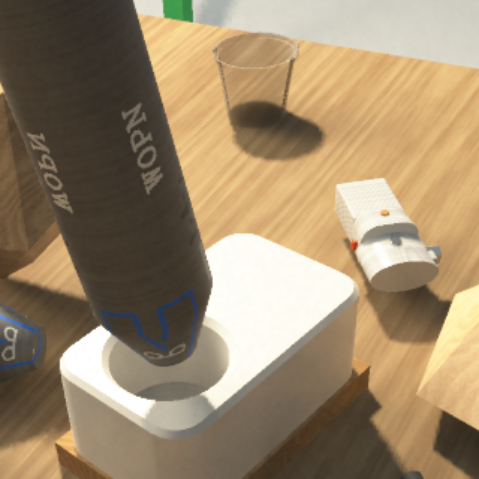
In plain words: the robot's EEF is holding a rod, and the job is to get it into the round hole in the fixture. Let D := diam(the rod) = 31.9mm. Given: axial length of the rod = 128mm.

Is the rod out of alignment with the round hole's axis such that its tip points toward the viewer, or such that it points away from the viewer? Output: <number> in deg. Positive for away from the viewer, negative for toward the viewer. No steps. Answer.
-1

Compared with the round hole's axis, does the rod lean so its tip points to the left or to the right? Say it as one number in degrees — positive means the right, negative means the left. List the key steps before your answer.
Tip at (170, 347)
50 mm back along its center line: (117, 194)
If it were straight, that would be at (157, 188)
The difference has a component of 40.0 px to the left
At about 4.25 px/mm, that's 40.0 / 4.25 = 9.4 mm
Its tail end leans asin(9.4 / 50) = 11° that way, so its tip points to the right
Final answer: 11

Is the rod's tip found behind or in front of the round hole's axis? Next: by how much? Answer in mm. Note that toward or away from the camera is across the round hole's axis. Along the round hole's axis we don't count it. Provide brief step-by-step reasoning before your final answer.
Tip at (170, 347), round hole at (168, 353)
Gap along the axis ≈ 10.8 mm
Pushed straight in, it lands at (173, 376)
Its miss has a component of 24.0 px toward the viewer
Scale that way ≈ 2.4 px/mm
Offset = 24.0 / 2.4 = 10.0 mm
Final answer: in front, 10.0 mm
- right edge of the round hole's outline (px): (229, 348)
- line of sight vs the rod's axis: 50°
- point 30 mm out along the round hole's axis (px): (161, 268)
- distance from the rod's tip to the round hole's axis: 10.0 mm
